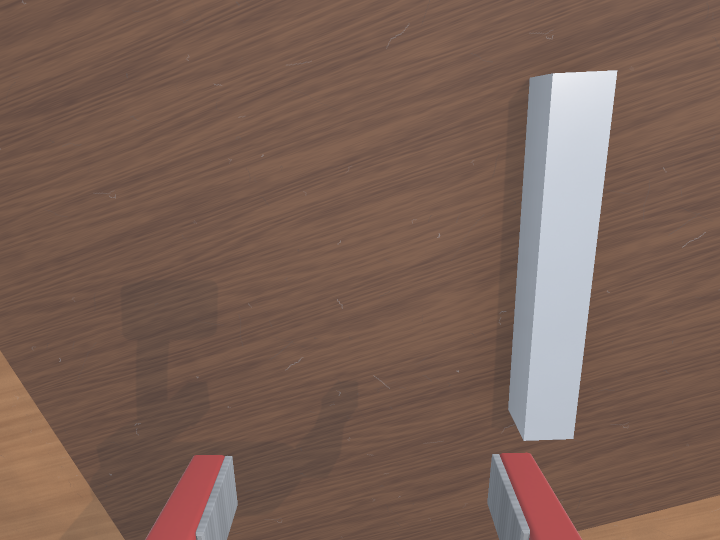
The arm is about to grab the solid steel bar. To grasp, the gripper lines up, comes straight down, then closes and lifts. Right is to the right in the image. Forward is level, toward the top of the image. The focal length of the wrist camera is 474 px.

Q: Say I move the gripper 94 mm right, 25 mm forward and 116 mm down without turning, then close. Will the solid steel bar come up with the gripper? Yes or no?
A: Yes
